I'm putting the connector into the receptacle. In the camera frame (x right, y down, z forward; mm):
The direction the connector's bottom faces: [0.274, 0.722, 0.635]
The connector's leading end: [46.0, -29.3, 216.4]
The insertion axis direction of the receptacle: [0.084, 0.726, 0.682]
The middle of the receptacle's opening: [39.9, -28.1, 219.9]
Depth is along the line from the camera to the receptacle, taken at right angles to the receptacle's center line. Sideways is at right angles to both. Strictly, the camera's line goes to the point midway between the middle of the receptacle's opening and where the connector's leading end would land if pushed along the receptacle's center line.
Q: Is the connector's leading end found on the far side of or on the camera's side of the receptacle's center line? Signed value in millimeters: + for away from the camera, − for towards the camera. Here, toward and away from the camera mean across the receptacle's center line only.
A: -0.7
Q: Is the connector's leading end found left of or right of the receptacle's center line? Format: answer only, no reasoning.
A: right
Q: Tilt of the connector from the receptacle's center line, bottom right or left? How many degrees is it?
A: right, 11 degrees
